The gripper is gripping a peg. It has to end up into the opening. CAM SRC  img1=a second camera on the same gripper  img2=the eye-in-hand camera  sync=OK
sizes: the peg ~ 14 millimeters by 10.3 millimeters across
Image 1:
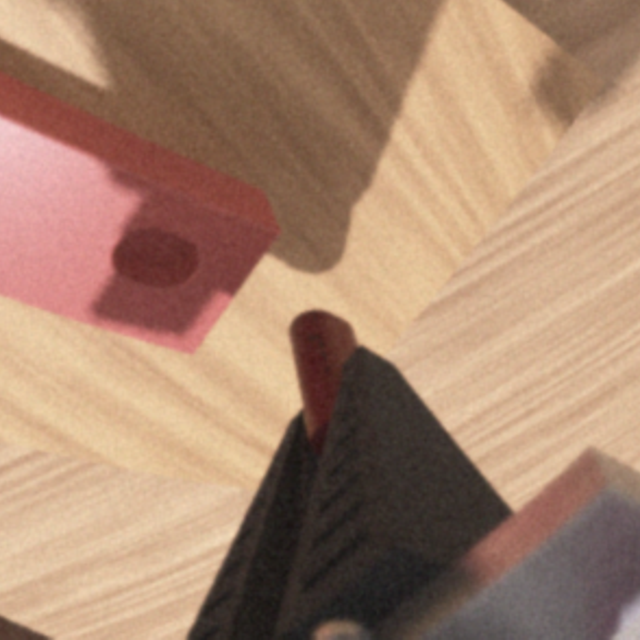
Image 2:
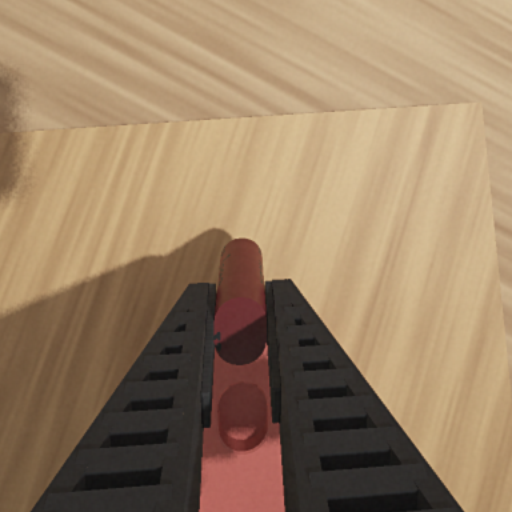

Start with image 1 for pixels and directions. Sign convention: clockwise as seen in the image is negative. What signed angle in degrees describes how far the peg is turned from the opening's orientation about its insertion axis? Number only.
-3
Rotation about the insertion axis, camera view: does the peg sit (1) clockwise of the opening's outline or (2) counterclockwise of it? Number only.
1
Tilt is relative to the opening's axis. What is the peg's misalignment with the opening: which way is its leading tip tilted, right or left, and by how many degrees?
Right, 8 degrees
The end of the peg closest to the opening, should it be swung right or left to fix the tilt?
It should be swung left.
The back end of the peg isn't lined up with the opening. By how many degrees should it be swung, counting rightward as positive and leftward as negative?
+8°
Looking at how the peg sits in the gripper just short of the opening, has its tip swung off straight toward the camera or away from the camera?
Its tip has swung 9° away from the camera.
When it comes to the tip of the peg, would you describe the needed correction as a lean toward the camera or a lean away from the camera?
Toward
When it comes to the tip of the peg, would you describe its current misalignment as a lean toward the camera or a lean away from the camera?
Away
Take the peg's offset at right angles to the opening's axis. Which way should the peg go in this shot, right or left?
It should go left.
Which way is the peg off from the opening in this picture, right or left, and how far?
Right, 25.0 mm
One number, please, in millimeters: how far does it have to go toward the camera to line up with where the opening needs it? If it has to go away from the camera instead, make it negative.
+27.6 mm
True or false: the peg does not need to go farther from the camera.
True
